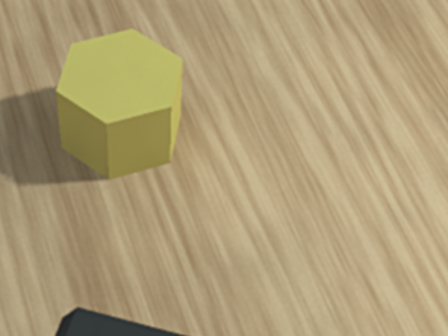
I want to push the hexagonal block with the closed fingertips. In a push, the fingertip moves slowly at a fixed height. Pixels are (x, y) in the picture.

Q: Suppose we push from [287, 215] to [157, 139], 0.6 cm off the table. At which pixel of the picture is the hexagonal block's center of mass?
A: [121, 103]

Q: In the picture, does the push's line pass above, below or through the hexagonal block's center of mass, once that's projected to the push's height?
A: Through it

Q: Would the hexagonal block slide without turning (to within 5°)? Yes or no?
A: Yes
